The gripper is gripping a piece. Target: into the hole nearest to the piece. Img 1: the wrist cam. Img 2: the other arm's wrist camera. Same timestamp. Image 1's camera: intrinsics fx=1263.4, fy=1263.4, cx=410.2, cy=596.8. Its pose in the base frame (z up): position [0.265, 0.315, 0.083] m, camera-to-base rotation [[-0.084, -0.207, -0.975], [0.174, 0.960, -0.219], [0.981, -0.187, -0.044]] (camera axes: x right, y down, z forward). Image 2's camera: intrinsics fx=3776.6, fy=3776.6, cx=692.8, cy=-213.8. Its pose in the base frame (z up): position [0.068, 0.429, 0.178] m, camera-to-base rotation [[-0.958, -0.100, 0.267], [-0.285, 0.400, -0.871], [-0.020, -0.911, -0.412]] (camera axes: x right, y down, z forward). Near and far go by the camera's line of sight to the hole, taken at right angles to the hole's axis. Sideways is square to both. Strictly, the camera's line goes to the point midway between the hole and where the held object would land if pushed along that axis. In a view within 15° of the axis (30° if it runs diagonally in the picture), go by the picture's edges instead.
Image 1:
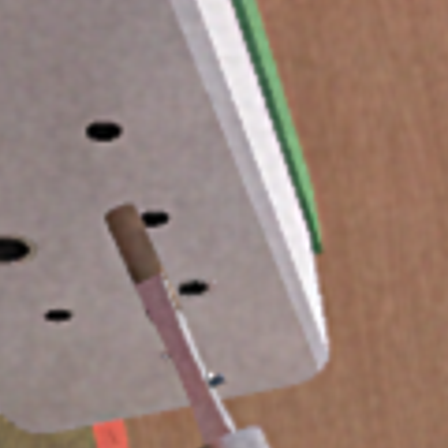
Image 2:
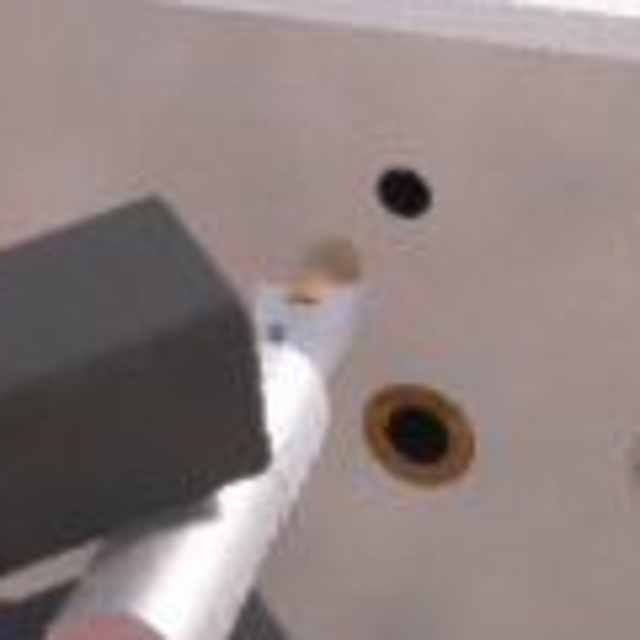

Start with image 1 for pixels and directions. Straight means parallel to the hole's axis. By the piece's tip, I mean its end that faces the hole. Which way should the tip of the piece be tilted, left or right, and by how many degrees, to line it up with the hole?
Right, 16 degrees

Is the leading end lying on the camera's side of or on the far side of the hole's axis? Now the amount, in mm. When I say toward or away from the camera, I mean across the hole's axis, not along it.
Camera's side, 0.9 mm

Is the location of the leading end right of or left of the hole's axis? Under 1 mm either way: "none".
none

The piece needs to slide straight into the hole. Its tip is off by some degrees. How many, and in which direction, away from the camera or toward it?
9 degrees, toward the camera.

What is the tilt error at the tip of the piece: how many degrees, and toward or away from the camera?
9° toward the camera
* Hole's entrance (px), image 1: (104, 131)
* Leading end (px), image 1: (119, 211)
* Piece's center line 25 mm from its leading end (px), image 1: (219, 433)
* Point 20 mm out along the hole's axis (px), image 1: (127, 304)
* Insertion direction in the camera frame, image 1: [-0.17, -0.96, 0.22]
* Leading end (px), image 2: (334, 262)
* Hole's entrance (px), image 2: (403, 193)
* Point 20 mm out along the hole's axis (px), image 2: (286, 358)
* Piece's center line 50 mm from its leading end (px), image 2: (168, 580)
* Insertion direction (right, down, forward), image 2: [0.28, -0.40, 0.87]
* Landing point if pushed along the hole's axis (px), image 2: (391, 182)
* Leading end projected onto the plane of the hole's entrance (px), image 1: (107, 125)
